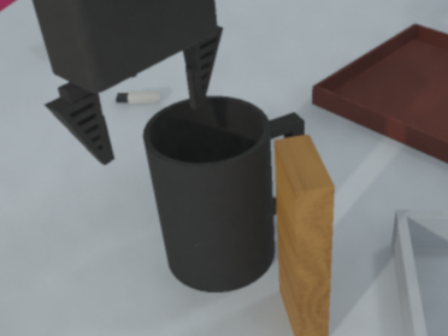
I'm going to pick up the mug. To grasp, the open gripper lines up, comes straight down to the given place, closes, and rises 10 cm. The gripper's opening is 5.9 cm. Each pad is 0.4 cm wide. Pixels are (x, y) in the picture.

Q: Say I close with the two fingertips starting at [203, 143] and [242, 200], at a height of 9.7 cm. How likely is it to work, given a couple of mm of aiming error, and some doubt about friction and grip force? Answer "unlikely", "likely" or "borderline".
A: likely
